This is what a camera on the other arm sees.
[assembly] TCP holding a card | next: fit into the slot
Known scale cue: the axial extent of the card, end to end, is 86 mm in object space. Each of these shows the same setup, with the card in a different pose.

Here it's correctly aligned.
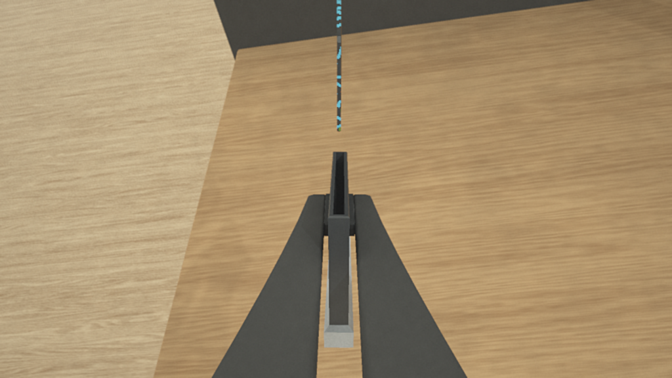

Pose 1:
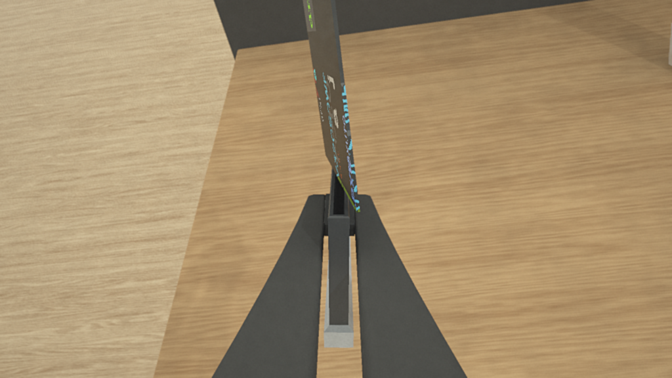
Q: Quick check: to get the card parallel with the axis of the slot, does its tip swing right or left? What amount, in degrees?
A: 7° left
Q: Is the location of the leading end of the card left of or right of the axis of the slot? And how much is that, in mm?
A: 0.0 mm
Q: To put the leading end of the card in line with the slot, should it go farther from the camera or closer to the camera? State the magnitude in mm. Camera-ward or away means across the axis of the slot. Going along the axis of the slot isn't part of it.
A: 3.4 mm farther
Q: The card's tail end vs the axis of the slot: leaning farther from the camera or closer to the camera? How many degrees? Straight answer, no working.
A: 0°
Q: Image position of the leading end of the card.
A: (339, 178)
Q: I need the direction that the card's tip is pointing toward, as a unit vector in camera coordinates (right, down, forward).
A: [0.13, 0.92, 0.38]

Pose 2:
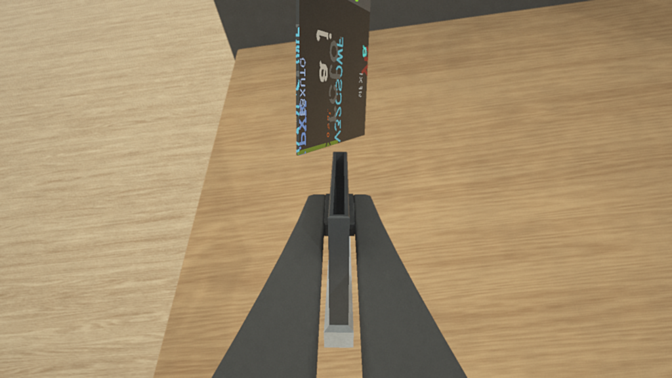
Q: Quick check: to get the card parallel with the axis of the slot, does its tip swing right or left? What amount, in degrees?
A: 2° right
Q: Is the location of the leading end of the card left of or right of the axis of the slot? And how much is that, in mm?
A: 1.0 mm left
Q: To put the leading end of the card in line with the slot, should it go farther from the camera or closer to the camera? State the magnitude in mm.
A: 4.6 mm closer
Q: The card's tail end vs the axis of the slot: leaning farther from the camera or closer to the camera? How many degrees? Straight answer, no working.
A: 8° farther
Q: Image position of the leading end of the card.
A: (336, 143)
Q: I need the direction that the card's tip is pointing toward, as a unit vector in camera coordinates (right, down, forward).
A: [-0.03, 0.97, 0.26]

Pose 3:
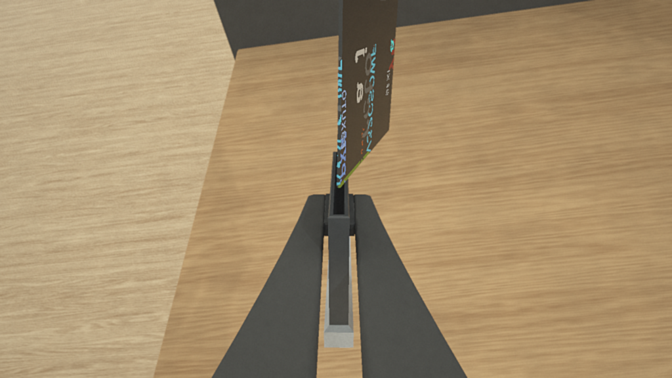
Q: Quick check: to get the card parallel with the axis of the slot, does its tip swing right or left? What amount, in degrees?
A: 1° right
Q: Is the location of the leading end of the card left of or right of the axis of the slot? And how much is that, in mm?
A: 8.9 mm right
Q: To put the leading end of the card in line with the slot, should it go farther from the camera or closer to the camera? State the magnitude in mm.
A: 0.3 mm farther
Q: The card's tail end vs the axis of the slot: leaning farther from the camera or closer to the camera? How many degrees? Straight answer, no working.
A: 4° closer
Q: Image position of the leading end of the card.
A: (367, 154)
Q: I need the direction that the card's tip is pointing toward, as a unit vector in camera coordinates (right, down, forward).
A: [-0.01, 0.90, 0.44]
